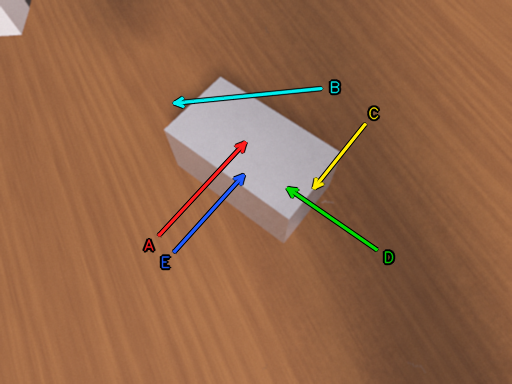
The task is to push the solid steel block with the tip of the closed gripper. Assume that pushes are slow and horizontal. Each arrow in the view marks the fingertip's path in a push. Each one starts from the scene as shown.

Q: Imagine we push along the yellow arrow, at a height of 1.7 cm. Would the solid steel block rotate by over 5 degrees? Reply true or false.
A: true

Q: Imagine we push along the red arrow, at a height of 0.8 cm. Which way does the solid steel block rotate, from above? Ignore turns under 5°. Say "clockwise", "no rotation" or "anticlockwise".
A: clockwise

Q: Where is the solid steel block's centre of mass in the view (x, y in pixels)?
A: (251, 159)
